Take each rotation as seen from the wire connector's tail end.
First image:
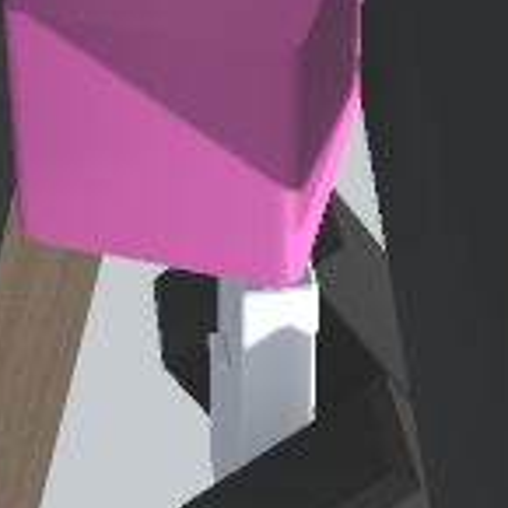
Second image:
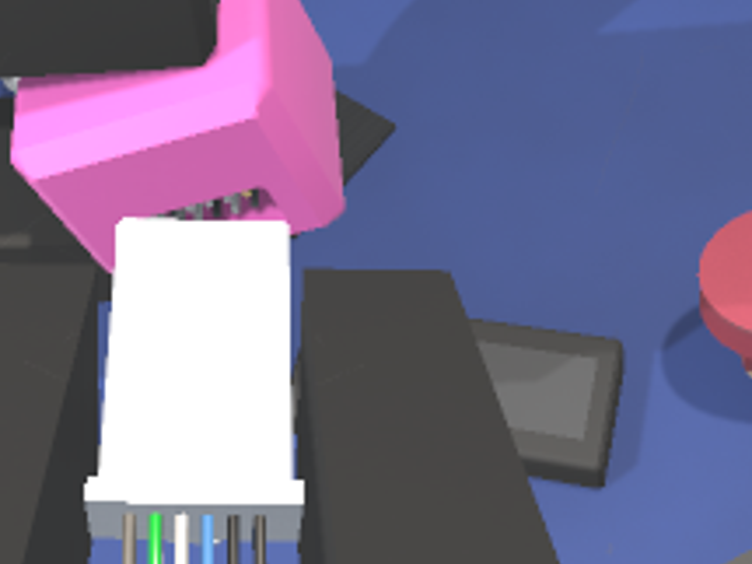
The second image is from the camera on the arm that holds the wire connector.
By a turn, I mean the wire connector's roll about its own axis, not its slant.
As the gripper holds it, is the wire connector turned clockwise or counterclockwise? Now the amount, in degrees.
0 degrees

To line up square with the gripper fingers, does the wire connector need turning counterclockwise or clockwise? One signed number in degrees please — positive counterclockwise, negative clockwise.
0

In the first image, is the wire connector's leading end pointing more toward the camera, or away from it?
Toward
